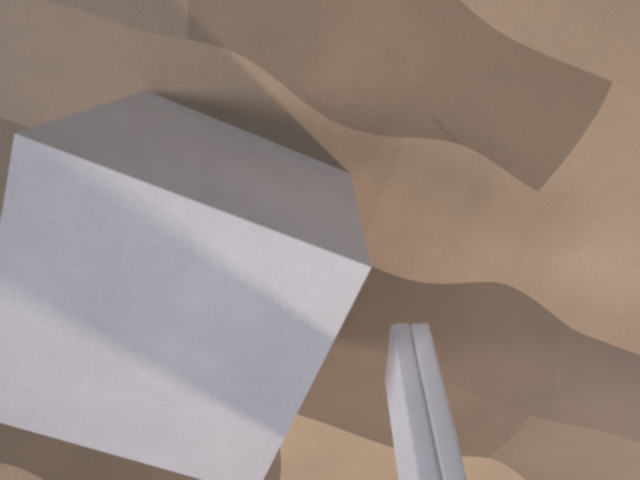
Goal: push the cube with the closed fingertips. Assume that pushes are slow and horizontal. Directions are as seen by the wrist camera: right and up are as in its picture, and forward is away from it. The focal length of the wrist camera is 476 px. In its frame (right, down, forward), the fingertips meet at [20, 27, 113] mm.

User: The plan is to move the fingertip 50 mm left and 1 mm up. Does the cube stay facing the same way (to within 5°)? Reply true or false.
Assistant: false

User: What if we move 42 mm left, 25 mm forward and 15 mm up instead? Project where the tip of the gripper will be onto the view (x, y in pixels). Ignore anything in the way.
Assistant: [246, 281]
